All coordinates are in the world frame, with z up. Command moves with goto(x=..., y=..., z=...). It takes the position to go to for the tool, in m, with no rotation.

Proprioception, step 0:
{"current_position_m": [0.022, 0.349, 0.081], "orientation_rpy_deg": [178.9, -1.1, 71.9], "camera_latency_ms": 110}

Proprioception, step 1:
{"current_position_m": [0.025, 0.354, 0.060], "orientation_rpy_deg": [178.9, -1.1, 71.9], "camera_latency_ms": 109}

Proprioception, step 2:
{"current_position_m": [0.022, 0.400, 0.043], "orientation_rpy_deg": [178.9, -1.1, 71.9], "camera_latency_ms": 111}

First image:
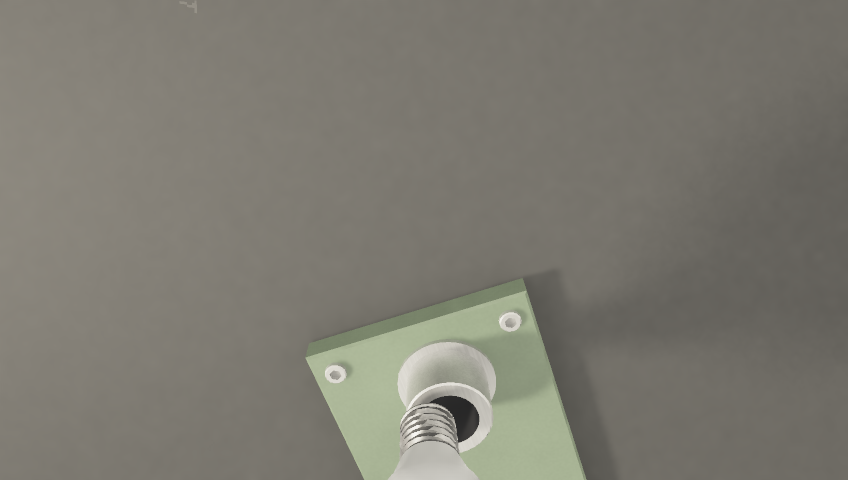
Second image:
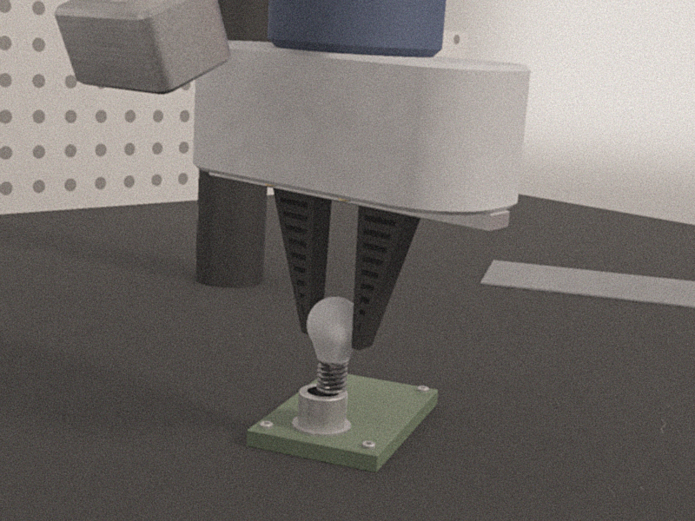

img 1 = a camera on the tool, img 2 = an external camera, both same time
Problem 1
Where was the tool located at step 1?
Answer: [0.025, 0.354, 0.060]

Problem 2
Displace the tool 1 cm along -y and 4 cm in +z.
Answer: goto(x=0.022, y=0.390, z=0.083)
